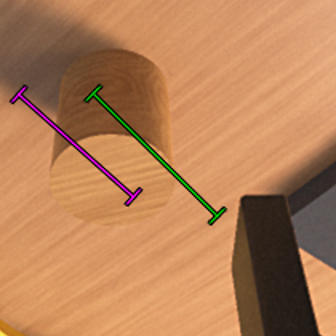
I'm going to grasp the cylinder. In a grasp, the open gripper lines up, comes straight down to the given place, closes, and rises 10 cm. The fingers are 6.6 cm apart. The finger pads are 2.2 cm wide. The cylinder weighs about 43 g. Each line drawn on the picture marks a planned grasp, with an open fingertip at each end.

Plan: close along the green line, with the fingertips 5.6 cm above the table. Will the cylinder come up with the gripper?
No.
